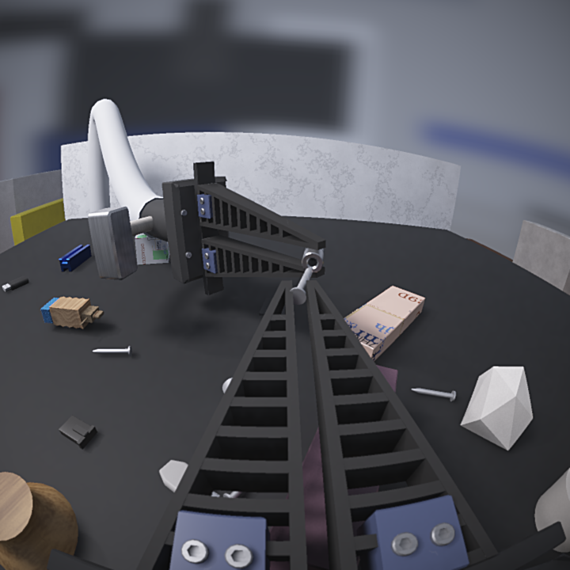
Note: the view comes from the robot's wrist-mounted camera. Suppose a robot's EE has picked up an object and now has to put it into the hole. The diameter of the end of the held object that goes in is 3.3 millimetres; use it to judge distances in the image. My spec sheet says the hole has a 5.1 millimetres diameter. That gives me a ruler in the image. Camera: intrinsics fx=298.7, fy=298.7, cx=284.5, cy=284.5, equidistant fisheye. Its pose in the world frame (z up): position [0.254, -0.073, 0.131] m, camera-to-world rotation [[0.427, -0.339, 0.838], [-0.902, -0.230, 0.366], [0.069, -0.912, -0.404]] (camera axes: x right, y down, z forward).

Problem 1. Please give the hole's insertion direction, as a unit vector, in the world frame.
[0.96, 0.29, 0.03]
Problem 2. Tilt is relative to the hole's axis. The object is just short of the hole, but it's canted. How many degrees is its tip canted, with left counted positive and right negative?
-6°
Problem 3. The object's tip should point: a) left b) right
a
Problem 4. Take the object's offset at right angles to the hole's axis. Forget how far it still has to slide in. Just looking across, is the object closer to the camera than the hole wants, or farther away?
closer
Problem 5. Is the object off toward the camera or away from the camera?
toward the camera
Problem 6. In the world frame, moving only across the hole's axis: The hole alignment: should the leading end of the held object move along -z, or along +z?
-z
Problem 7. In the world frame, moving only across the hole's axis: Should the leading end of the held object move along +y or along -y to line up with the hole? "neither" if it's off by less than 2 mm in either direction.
neither
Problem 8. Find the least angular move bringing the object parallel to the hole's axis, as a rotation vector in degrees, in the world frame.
[-1, 1, 6]
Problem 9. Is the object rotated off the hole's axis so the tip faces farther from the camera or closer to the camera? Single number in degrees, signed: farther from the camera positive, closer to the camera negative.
-2
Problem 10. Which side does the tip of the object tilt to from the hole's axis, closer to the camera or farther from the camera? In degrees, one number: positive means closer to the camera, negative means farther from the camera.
2
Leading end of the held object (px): (311, 267)
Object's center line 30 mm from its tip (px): (297, 295)
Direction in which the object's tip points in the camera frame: [0.25, -0.43, 0.87]
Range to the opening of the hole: 15.7 cm
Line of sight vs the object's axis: 25°
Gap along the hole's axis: 10.8 mm
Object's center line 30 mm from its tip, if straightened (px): (305, 295)
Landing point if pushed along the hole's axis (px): (312, 259)
